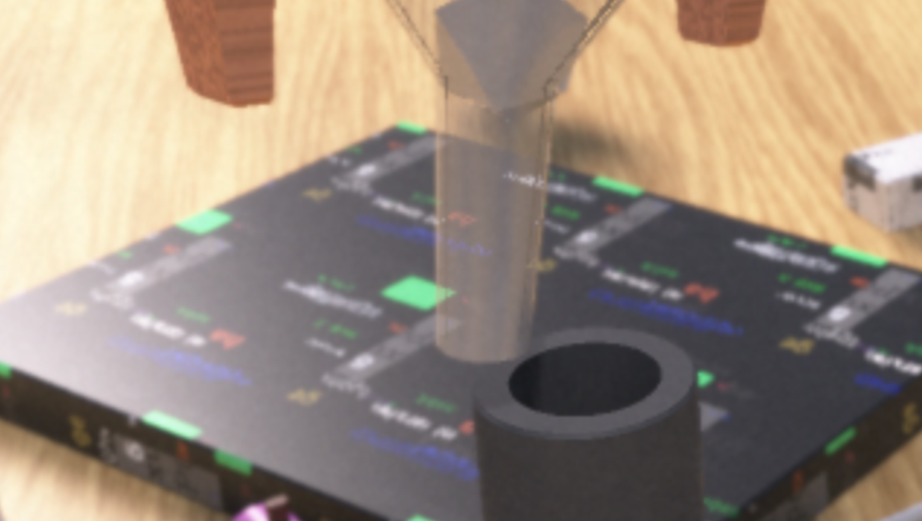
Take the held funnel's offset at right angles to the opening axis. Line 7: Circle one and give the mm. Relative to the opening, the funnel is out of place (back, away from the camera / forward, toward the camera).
Forward, toward the camera, 3 mm

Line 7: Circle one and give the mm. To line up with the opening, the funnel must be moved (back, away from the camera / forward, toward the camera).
Back, away from the camera, 3 mm

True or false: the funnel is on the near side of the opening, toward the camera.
True

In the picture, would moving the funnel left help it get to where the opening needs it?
No

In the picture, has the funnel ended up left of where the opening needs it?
Yes

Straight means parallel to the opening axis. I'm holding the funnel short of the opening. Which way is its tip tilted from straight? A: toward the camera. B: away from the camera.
A

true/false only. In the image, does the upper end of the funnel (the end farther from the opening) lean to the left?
false
